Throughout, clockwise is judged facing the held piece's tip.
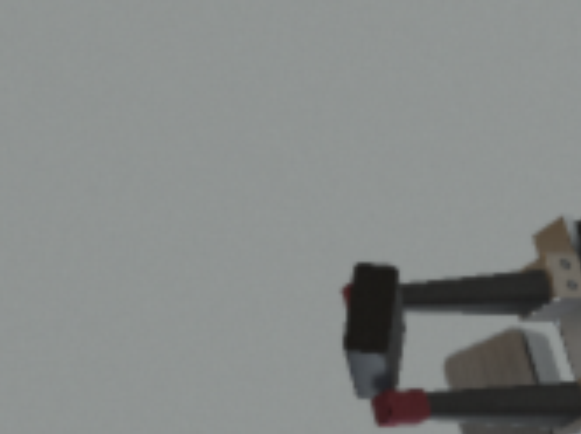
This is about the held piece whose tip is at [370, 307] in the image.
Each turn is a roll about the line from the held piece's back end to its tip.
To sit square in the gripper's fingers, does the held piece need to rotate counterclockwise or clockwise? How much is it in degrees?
22° counterclockwise
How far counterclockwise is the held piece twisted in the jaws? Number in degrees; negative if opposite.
-22
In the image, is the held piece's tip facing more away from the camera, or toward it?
toward
